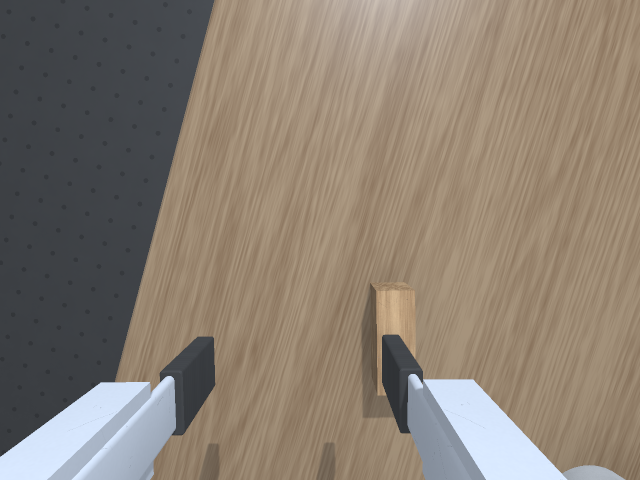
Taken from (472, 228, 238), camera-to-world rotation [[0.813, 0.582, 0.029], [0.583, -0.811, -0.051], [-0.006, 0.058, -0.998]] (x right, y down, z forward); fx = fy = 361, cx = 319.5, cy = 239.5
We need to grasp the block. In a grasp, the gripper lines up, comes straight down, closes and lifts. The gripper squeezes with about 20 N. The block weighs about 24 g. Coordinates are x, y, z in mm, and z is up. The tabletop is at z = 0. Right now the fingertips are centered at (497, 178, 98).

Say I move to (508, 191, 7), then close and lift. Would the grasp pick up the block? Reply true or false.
false
